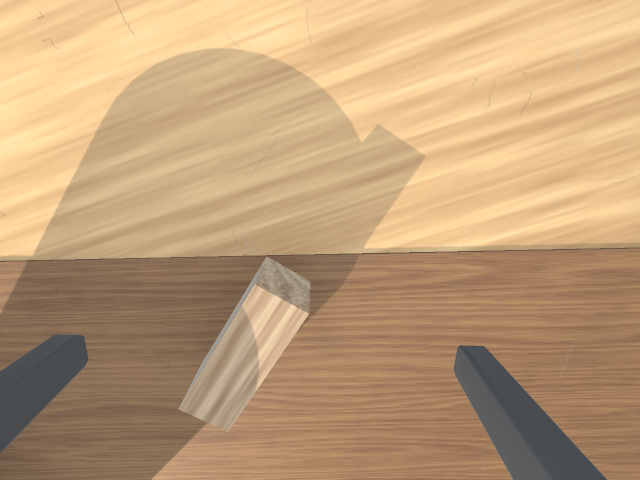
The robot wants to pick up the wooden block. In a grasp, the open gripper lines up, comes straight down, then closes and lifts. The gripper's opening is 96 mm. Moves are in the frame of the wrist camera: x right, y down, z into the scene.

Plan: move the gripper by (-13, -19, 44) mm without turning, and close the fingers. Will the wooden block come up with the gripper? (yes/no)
no
